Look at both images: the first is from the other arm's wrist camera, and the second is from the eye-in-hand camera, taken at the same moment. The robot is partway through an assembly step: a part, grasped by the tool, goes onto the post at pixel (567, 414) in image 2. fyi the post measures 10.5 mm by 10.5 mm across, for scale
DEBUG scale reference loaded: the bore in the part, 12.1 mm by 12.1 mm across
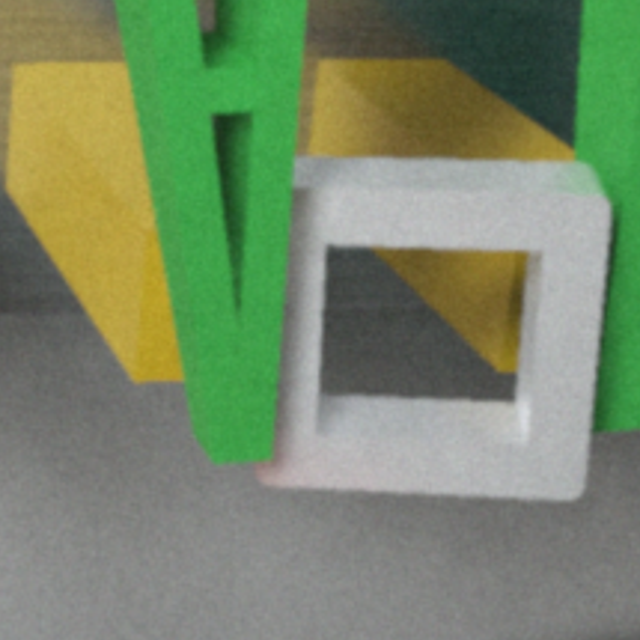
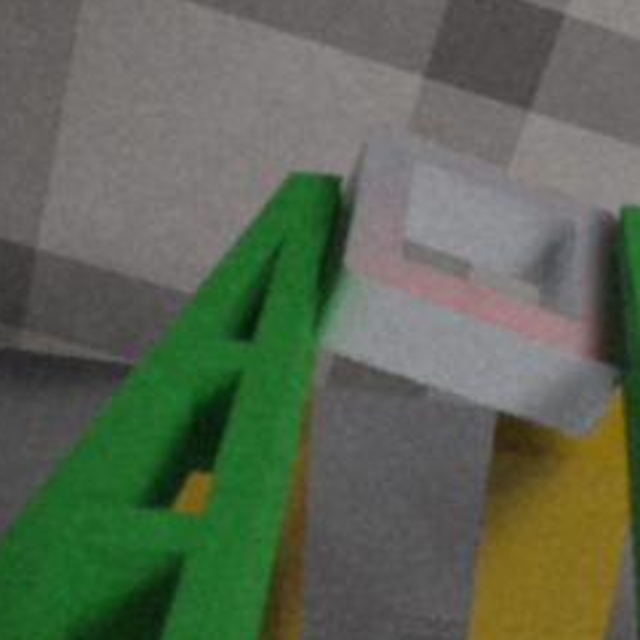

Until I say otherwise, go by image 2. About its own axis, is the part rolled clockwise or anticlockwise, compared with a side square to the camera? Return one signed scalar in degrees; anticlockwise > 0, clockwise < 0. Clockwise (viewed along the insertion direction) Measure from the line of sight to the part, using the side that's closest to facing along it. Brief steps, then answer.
Across its leading end, its midline runs from [326, 260] to [584, 353]
Square to the camera, that would run from [333, 244] to [582, 371]
So it's rolled about 13° anticlockwise
=> +13
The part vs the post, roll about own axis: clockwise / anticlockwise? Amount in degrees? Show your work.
Across its leading end, its midline runs from [326, 260] to [584, 353]
Matched to the post, that would run from [327, 255] to [584, 358]
So it's rolled about 3° anticlockwise
=> 3° anticlockwise
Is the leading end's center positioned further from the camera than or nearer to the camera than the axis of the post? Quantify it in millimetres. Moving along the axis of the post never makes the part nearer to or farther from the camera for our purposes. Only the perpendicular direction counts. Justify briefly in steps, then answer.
Image 2: leading end at [458, 308], post at [567, 414]
Image 1: leading end at [419, 307], post at [218, 305]
Let g be the gap along the axis, d the offset away from image 2's camera, and s the offset to the right in image 2
s ≈ -8.7 mm
In image 2 it looks 5.8 mm out along the axis: 0.79 g + 0.62 d + 0.03 s = 5.8
In image 1 it looks 9.3 mm across the axis (right is positive): -0.66 d - 0.75 s = 9.3
Solving: g = 11.0 mm, d = -4.2 mm
=> 4.2 mm nearer
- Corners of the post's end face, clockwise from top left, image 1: [146, 231], [305, 228], [288, 377], [133, 382]
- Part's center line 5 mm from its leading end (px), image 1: [425, 337]
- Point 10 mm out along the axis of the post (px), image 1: [267, 365]
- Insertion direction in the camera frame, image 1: [-0.12, -0.36, 0.93]
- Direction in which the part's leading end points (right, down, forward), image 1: [0.19, -0.35, 0.92]
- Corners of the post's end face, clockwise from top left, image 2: [502, 363], [636, 380], [637, 469], [492, 451]
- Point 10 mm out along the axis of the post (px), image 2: [585, 303]
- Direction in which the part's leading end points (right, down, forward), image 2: [-0.43, 0.78, 0.45]
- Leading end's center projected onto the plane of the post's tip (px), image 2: [444, 434]
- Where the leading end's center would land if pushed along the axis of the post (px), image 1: [356, 244]
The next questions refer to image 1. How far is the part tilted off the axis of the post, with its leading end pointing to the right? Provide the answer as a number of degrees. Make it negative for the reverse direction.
+17
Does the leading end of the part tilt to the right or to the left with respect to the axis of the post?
Right
